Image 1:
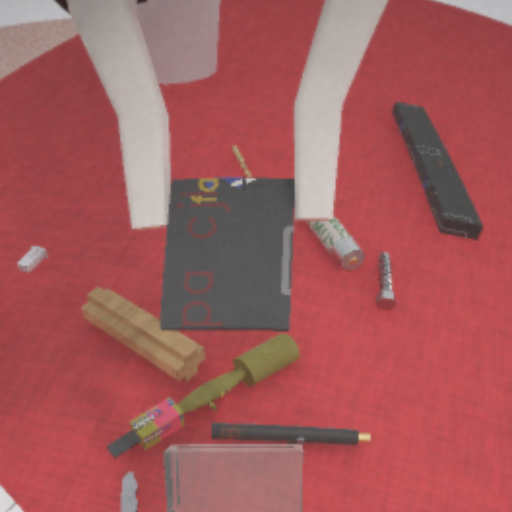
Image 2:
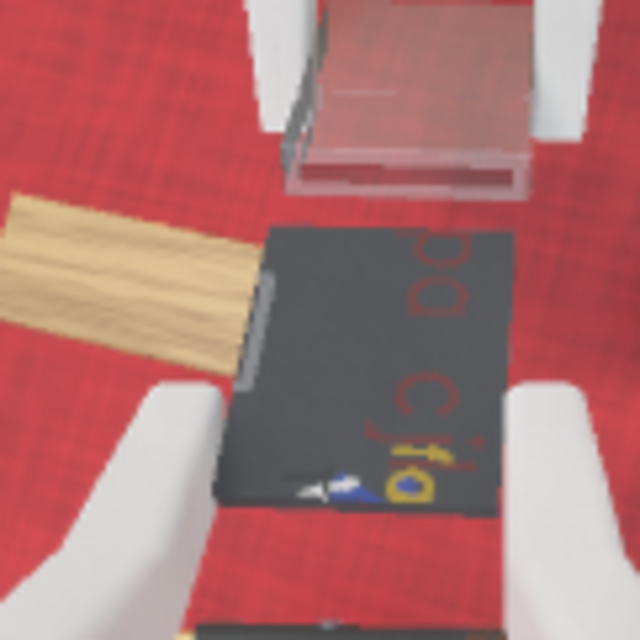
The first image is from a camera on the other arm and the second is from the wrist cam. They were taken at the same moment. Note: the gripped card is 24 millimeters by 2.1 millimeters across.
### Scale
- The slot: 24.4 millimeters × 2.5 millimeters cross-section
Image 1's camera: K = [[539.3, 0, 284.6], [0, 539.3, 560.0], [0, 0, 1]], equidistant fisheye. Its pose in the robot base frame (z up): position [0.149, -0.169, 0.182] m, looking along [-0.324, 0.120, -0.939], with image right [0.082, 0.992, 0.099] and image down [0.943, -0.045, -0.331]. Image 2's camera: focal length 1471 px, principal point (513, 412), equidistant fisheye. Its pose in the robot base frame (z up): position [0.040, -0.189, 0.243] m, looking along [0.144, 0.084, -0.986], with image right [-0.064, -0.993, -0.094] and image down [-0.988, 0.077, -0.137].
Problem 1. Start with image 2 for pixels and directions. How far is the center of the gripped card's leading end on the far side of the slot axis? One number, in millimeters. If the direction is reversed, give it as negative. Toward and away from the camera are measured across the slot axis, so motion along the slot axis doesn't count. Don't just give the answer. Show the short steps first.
Image 2: leading end at (392, 234), slot at (405, 175)
Image 1: leading end at (224, 329), slot at (234, 446)
Let g be the gap along the axis, d the offset away from image 2's camera, and s the offset to the right in image 2
s ≈ -0.4 mm
In image 2 it looks 5.8 mm out along the axis: 0.5 g + 0.87 d = 5.8
In image 1 it looks 22.2 mm out along the axis: 0.98 g + 0.2 d + 0.05 s = 22.2
Solving: g = 24.1 mm, d = -7.2 mm
=> -7.2

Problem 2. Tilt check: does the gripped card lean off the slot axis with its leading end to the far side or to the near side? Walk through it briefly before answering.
If it were straight, the gripped card would be seen about 32° from end-on
It's seen about 45° from end-on
Its back end leans 45 - 32 = 13° to the far side, so its leading end points to the near side
=> Near side
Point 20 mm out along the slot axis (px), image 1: (232, 349)
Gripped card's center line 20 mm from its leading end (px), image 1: (229, 231)
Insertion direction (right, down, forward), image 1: [-0.01, 0.91, 0.40]
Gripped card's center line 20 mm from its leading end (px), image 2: (369, 394)
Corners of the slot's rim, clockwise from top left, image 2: (297, 163), (513, 169), (513, 188), (298, 182)
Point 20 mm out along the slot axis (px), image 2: (389, 273)
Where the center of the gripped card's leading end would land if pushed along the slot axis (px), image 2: (411, 118)
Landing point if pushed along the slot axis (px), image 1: (226, 454)
